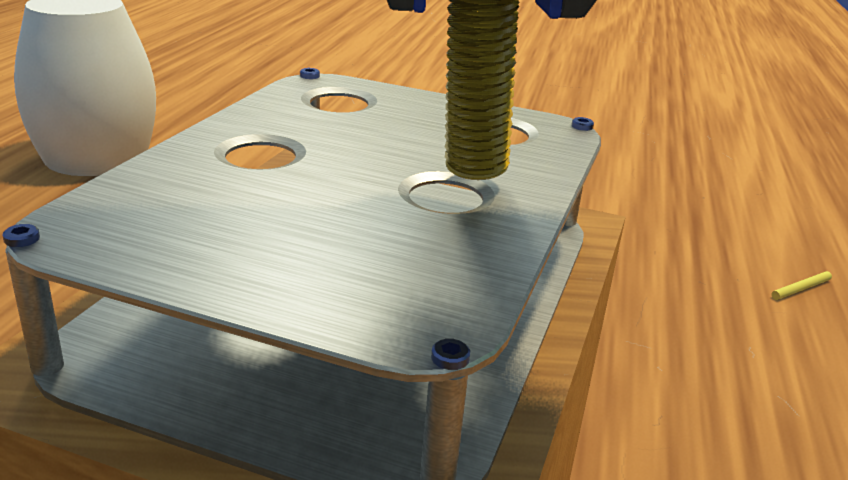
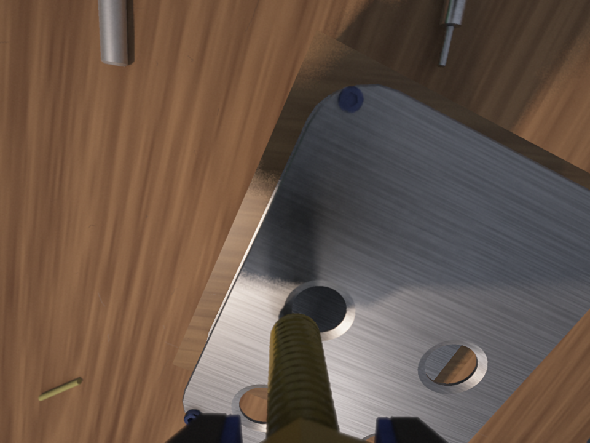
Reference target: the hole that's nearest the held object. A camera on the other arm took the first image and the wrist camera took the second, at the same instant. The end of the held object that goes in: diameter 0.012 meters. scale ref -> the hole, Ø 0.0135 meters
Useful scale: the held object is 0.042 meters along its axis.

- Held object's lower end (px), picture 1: (476, 165)
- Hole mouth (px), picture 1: (446, 191)
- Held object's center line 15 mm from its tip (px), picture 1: (479, 88)
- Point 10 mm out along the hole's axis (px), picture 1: (451, 139)
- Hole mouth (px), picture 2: (319, 311)
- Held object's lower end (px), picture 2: (295, 334)
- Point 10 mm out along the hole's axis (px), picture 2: (321, 340)
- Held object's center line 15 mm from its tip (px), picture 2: (298, 380)
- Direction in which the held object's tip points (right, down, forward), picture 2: [-0.05, -0.24, 0.97]
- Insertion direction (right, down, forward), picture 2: [0.03, -0.32, 0.95]
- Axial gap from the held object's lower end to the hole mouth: 3.6 mm
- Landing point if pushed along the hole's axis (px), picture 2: (295, 324)
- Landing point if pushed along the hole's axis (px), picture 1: (475, 183)
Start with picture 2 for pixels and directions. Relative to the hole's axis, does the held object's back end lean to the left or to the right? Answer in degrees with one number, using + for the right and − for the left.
5
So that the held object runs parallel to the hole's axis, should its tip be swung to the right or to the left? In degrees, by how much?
5° right
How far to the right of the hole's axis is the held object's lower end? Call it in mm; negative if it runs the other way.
-5.8
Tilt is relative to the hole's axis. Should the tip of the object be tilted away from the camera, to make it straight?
No
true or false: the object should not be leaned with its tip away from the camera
true
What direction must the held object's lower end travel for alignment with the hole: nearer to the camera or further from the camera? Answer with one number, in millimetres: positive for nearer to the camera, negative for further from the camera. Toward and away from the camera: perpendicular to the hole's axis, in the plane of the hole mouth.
3.8
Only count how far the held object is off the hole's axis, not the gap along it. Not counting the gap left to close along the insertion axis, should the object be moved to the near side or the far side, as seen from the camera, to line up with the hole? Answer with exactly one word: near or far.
near
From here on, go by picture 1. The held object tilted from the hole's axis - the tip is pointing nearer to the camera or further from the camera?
Further
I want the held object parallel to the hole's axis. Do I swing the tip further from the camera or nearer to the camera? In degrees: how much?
6° nearer
